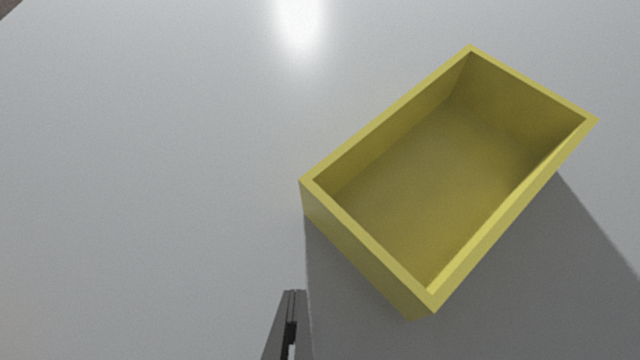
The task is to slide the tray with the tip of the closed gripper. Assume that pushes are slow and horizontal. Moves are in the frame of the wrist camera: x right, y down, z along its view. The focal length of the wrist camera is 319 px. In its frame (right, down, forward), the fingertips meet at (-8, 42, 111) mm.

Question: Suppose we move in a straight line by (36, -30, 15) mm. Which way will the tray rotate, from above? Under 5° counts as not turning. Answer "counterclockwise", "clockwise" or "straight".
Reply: straight

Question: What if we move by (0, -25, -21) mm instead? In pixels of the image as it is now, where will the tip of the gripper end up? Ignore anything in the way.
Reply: (291, 238)
